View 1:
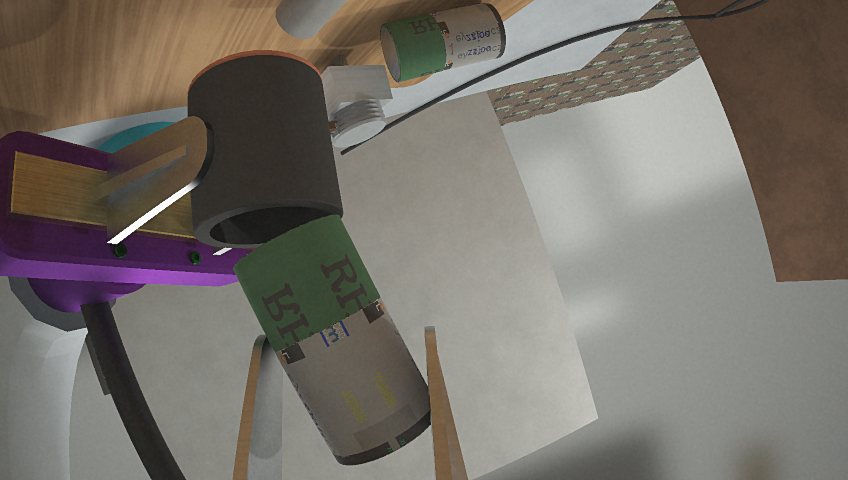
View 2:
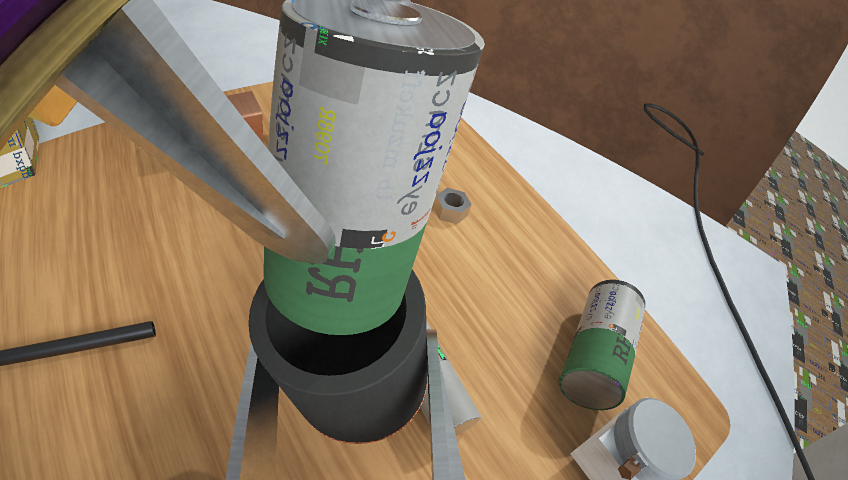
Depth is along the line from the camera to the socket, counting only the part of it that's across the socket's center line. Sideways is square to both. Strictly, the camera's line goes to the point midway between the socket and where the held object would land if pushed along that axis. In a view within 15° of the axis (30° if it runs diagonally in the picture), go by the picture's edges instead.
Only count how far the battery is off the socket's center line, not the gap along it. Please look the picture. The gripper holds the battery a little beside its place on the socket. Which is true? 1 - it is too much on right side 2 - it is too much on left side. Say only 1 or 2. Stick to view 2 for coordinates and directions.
1
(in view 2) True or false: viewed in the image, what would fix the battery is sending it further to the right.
False
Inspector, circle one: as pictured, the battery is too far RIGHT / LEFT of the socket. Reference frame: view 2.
Right
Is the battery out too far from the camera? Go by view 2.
Yes
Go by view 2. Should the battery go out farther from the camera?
No
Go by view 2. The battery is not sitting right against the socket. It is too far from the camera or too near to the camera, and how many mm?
Too far from the camera, by 4 mm.
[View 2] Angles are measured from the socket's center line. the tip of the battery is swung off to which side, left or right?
left
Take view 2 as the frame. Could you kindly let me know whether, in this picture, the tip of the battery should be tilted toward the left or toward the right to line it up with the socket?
The tip should be tilted toward the right.
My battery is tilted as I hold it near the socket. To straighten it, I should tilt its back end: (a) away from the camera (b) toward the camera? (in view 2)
b
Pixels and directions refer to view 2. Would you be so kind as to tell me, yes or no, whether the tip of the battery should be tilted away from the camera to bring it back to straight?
Yes
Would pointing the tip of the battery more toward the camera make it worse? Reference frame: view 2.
Yes
